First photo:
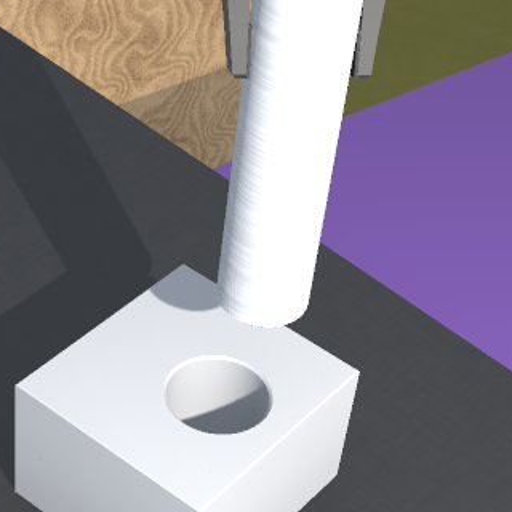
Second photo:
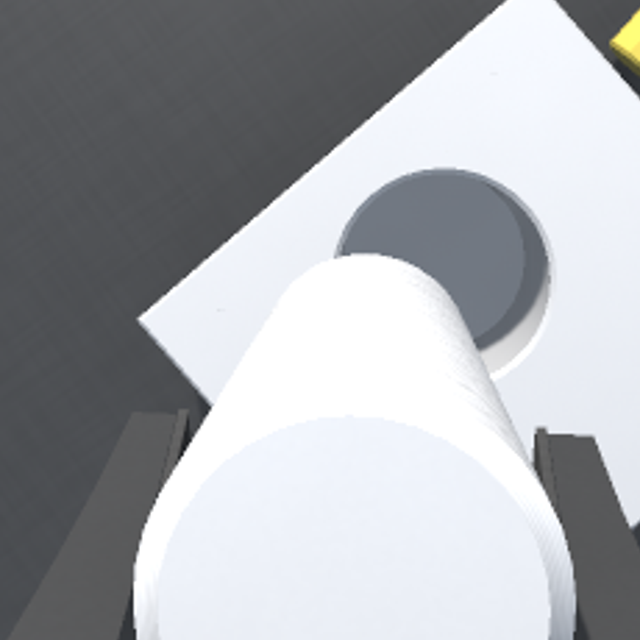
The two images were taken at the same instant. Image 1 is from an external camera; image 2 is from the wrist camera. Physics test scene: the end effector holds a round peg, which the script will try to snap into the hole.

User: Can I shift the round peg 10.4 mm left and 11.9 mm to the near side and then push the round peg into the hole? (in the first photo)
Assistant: Yes. It's already straight, so go ahead.
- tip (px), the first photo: (261, 299)
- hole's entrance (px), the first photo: (218, 393)
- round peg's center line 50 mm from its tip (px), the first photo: (279, 184)
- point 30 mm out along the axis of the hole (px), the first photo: (226, 332)
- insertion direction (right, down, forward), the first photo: [-0.09, 0.72, 0.68]
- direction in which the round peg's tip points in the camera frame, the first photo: [-0.09, 0.72, 0.68]
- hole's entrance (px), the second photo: (443, 280)
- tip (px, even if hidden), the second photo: (365, 357)
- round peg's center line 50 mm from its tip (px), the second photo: (362, 414)
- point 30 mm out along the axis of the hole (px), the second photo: (451, 297)
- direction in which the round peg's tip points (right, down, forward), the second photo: [0.06, -0.03, 1.00]
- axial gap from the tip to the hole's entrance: 36.6 mm
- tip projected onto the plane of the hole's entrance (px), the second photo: (367, 328)
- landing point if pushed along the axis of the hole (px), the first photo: (250, 374)
